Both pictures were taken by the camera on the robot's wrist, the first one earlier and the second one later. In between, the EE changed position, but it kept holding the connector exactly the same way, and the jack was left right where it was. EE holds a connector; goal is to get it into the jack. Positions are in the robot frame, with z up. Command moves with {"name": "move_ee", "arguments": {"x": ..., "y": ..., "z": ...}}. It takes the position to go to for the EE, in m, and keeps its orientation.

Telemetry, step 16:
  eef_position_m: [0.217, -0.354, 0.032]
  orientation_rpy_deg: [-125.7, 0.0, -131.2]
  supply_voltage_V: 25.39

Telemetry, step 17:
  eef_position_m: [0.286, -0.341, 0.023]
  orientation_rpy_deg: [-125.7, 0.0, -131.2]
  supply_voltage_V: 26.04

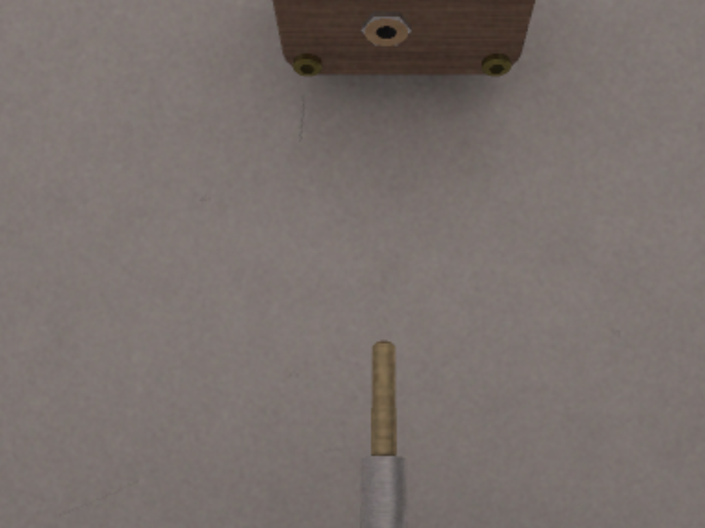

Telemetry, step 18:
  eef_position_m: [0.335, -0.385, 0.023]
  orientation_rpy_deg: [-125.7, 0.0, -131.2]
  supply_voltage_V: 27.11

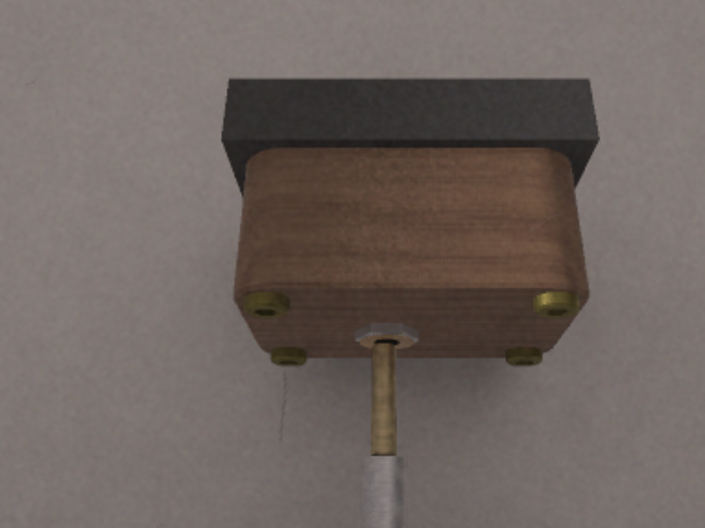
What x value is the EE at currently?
0.335
